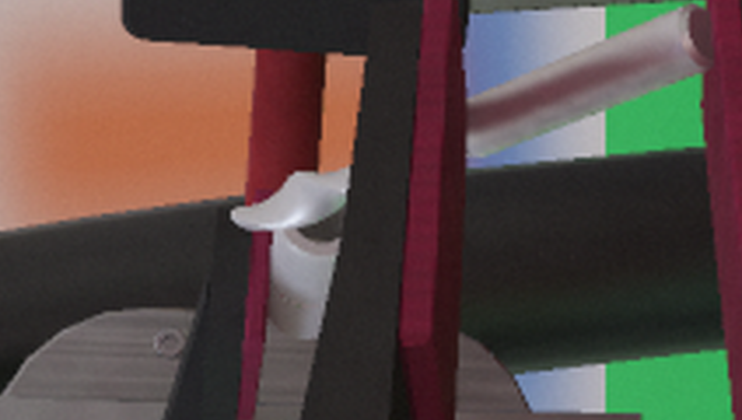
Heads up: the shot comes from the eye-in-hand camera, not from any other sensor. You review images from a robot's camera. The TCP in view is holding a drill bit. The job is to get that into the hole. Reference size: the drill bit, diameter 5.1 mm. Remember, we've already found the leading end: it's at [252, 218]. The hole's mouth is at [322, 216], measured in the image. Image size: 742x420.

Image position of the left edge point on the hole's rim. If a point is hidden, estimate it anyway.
[293, 212]
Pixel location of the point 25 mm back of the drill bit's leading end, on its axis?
[422, 149]
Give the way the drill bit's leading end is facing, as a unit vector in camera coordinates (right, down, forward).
[-0.72, 0.31, 0.63]
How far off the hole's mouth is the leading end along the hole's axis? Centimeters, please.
0.44 cm
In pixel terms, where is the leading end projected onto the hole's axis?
[325, 200]
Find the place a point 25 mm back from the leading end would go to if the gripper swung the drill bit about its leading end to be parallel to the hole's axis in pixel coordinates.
[263, 112]
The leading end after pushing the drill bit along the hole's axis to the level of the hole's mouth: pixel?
[251, 234]
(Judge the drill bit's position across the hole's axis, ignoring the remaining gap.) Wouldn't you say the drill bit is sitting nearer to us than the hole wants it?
Yes
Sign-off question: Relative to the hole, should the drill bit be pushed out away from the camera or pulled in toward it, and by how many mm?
Out away from the camera, 2.9 mm
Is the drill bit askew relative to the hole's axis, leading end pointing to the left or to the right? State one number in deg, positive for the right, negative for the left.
-33
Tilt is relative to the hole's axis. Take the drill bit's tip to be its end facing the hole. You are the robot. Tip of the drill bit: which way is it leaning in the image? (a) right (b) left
b
